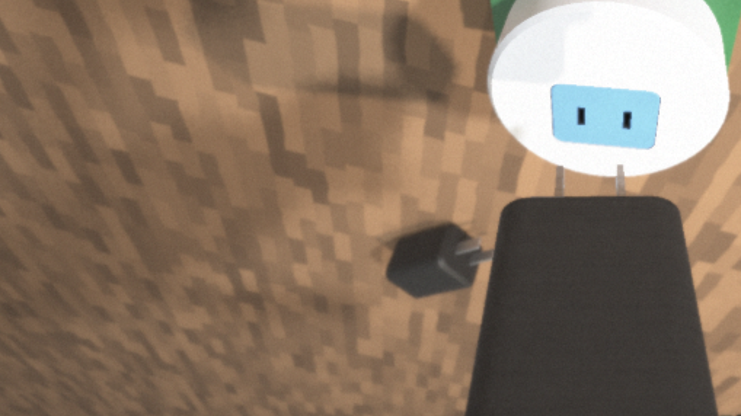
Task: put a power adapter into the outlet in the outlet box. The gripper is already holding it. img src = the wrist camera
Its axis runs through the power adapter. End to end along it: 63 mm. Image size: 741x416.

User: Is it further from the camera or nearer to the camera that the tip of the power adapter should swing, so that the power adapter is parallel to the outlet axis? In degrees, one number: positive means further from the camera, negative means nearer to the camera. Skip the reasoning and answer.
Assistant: -9
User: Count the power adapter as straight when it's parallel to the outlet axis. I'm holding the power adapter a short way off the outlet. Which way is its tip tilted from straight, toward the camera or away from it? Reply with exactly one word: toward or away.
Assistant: away
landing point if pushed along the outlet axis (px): (602, 79)
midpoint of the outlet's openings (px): (604, 118)
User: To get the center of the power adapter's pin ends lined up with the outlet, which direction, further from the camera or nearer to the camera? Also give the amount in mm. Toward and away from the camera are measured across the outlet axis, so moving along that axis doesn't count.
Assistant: further, 15 mm
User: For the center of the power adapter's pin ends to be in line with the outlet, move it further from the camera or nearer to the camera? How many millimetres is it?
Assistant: further, 15 mm
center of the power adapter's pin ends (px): (590, 174)
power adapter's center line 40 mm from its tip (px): (591, 363)
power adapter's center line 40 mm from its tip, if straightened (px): (562, 380)
